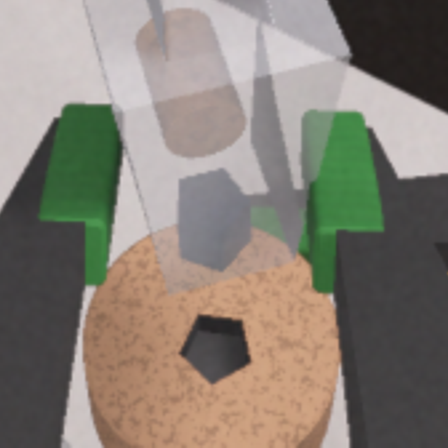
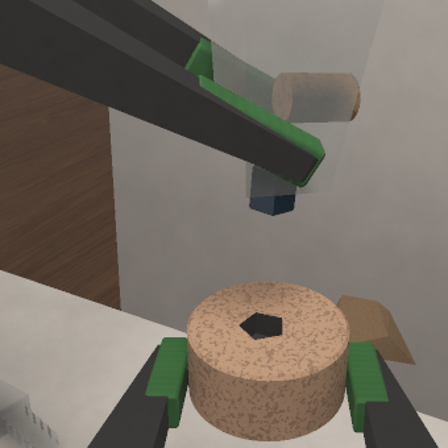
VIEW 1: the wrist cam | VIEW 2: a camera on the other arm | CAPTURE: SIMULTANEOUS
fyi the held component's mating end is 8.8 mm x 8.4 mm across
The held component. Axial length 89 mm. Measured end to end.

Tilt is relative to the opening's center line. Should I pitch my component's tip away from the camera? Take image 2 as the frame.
Yes.
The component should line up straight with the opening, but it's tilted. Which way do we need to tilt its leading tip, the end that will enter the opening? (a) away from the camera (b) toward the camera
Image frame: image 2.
a
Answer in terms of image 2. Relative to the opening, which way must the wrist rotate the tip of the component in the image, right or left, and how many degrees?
Right, 4 degrees
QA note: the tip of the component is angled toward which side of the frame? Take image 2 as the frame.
Left
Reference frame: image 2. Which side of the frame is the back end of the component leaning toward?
Right
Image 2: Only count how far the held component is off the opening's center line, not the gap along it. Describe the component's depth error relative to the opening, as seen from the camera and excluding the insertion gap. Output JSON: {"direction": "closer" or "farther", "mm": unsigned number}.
{"direction": "farther", "mm": 0.7}
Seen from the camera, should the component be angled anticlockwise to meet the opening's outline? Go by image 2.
No
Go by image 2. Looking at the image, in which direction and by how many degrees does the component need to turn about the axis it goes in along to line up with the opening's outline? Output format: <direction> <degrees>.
clockwise 23
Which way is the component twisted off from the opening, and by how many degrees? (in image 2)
Counterclockwise, 23°
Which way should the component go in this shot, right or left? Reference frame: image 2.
It should go left.
